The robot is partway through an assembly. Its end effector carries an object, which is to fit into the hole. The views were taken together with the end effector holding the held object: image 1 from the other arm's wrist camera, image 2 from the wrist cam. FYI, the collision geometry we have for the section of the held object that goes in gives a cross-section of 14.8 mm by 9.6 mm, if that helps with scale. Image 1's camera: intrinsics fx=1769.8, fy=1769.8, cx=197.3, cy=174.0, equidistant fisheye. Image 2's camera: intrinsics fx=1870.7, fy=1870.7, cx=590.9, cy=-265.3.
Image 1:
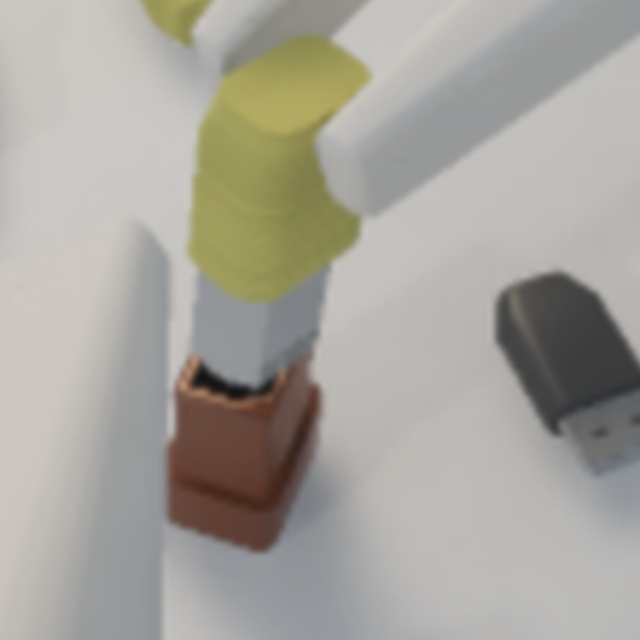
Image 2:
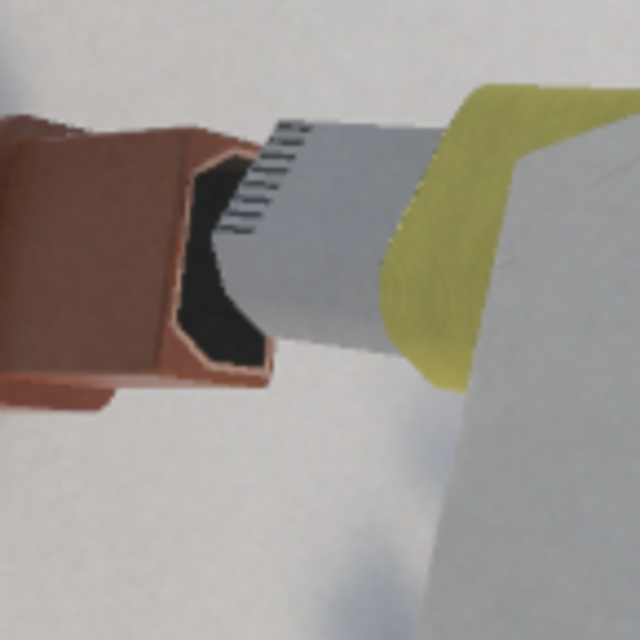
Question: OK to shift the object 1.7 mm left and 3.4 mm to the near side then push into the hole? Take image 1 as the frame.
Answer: No. That move goes the wrong way. Swing the object's tail end 3.4 degrees left and 5.7 degrees to the near side, pivoting on its tip. Turn it 25.6 degrees counterclockwise, as seen from its tail end. Shift the object 1.7 mm left and 3.4 mm to the far side. Then guide it straight in.
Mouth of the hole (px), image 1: (246, 351)
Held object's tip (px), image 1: (259, 344)
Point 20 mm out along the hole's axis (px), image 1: (250, 254)
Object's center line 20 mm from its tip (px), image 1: (275, 230)
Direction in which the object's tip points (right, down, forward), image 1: [-0.07, 0.72, 0.69]
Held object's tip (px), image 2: (277, 213)
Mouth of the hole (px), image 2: (231, 257)
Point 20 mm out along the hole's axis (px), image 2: (440, 250)
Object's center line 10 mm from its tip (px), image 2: (379, 223)
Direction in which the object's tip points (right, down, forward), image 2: [-0.82, 0.07, 0.56]
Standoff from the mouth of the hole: 6.5 mm
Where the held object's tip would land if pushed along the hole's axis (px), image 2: (212, 217)
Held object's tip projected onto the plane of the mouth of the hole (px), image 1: (258, 374)
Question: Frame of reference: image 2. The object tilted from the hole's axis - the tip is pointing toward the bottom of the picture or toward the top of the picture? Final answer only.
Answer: Up
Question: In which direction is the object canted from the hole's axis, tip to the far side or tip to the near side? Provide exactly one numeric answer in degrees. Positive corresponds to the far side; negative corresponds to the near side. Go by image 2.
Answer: 2.5
